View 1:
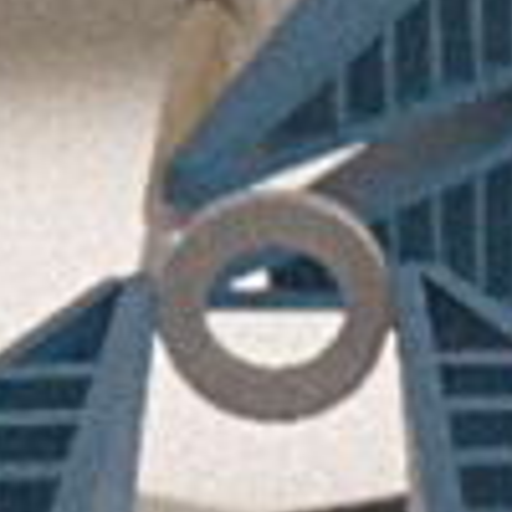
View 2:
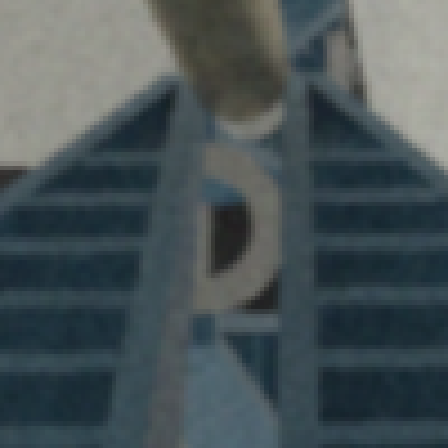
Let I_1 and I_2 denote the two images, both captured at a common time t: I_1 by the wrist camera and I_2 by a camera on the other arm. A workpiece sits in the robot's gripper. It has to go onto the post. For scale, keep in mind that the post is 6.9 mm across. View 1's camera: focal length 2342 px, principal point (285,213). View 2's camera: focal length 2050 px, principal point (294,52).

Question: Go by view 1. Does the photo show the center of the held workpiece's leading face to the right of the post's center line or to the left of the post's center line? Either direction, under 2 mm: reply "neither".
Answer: Right

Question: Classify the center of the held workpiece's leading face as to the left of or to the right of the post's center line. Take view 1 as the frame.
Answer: Right

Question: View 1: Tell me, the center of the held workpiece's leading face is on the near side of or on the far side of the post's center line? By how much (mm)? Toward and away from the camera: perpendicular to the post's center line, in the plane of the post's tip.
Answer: 7.5 mm to the near side

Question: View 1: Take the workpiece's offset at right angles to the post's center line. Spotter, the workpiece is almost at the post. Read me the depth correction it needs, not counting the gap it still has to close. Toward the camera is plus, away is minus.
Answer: -7.5 mm
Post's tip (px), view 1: (172,272)
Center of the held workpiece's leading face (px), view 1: (275,298)
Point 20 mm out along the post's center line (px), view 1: (163,339)
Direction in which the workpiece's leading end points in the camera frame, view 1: [0.02, -0.25, 0.97]
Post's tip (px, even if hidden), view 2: (249,104)
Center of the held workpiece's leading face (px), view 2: (202,226)
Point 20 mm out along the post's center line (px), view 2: (257,127)
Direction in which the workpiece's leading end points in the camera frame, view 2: [-0.01, -0.12, -0.99]
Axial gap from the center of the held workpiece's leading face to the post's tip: 30.0 mm
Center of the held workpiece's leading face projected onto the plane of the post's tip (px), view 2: (182,206)
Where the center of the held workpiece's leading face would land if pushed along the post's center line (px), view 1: (274,201)

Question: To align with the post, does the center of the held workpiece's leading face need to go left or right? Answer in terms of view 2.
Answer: Right

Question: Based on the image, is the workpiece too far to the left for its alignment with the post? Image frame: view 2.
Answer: Yes
